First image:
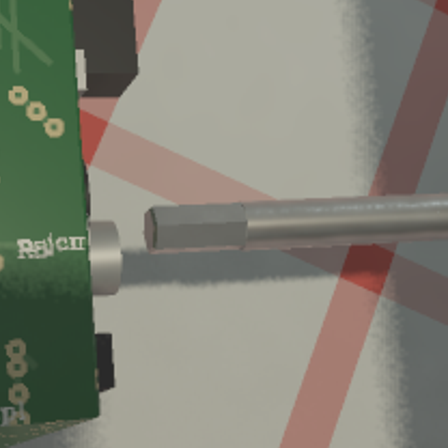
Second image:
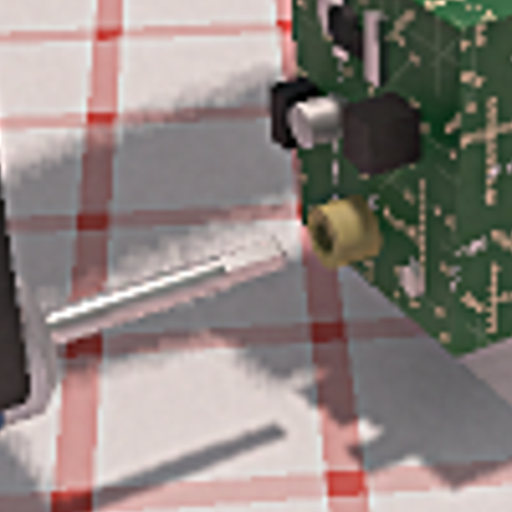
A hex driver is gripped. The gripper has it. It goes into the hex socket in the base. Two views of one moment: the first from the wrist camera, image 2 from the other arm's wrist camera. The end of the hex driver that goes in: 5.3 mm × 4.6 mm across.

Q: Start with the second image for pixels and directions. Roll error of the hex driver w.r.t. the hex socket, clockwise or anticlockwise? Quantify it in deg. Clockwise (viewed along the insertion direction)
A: 0°
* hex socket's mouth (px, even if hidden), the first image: (71, 232)
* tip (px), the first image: (148, 230)
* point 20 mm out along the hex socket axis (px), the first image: (257, 224)
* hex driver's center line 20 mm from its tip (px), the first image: (327, 222)
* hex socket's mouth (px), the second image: (323, 238)
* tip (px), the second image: (278, 253)
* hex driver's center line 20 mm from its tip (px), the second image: (159, 291)
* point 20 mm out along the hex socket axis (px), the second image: (208, 276)
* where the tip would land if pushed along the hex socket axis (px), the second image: (323, 238)
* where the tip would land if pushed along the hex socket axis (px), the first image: (71, 233)
